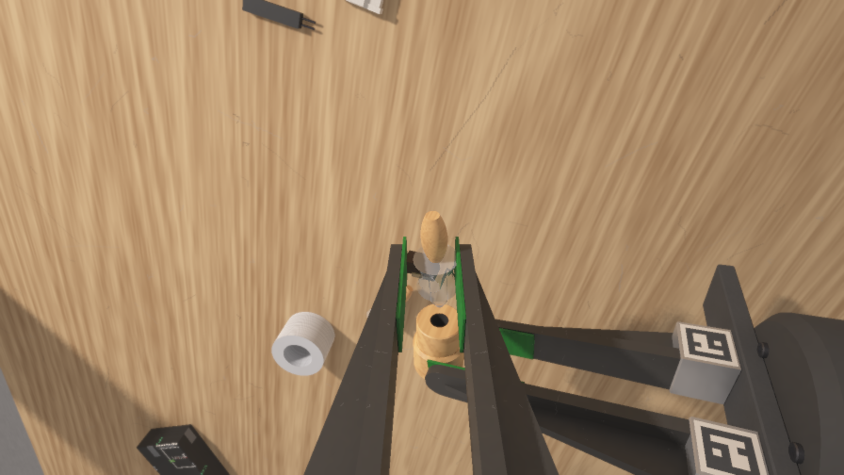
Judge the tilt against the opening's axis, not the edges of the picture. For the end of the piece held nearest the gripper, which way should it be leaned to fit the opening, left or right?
right
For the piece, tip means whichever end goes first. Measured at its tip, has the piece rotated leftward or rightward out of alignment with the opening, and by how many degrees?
Rightward, 3.7°
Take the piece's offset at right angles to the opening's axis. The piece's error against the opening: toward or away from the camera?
Toward
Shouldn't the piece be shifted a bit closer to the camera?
No
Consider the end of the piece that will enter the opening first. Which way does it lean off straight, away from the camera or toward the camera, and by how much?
Away from the camera, 3.8°
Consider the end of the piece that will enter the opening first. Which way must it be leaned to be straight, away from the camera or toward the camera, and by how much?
Toward the camera, 3.8°
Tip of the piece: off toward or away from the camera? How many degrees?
Away, 3.8°
